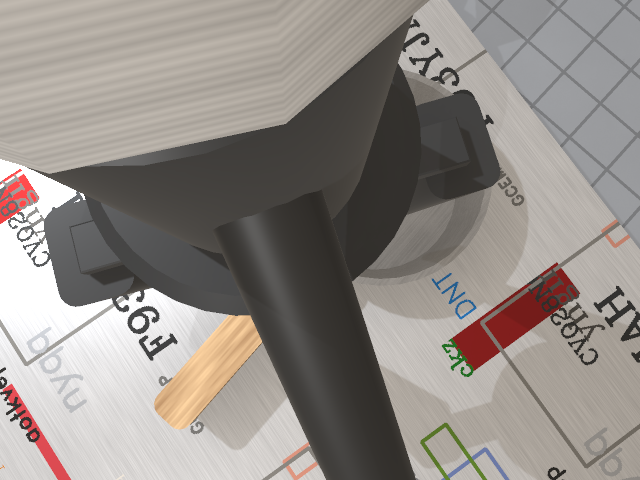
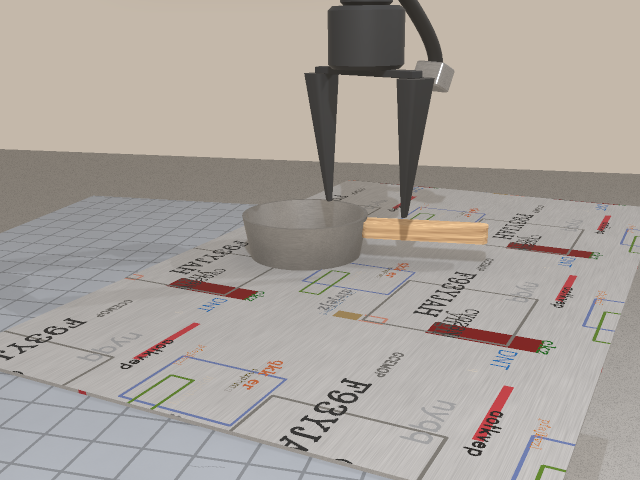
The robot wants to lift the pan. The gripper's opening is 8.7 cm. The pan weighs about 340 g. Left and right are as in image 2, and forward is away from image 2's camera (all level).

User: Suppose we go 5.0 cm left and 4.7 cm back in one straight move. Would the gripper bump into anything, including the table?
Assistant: No
